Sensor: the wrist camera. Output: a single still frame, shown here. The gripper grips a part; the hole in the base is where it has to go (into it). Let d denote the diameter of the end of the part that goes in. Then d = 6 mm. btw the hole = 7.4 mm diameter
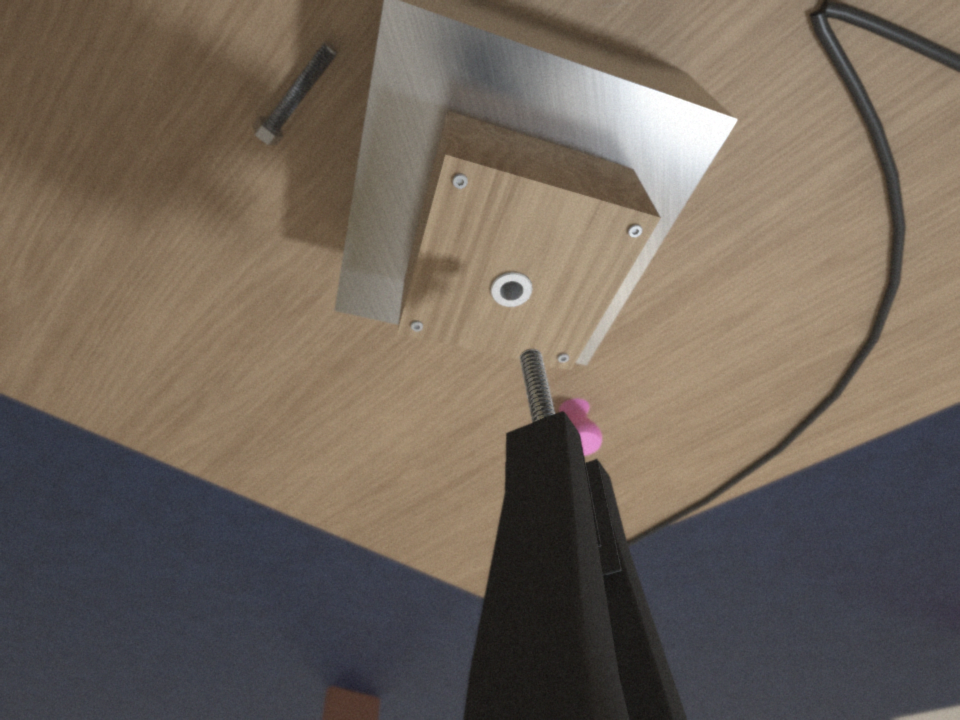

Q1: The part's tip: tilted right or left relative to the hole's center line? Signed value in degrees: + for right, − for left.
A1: -3

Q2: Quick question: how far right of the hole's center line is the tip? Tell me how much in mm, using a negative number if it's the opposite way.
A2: 3

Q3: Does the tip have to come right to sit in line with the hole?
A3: no

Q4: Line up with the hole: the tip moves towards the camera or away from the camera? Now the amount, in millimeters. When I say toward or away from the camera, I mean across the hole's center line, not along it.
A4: 2 mm away

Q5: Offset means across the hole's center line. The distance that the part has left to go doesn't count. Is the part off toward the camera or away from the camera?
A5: toward the camera

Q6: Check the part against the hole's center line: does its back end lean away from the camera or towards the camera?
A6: away

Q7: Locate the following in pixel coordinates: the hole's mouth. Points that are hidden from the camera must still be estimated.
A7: (511, 290)

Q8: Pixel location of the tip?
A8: (530, 355)

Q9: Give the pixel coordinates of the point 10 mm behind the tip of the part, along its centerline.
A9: (536, 385)

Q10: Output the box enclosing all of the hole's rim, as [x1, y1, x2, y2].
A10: [499, 281, 523, 300]

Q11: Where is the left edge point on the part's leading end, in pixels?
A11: (519, 357)

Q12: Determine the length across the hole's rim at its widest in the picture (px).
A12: 24

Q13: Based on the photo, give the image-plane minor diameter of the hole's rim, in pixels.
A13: 19

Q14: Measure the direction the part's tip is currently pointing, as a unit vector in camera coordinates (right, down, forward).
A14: [-0.10, -0.76, 0.65]

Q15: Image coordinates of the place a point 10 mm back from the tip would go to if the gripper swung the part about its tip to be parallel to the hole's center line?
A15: (534, 382)

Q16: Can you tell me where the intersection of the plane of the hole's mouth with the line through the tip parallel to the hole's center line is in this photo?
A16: (520, 283)

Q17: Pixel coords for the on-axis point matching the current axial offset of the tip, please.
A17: (520, 362)
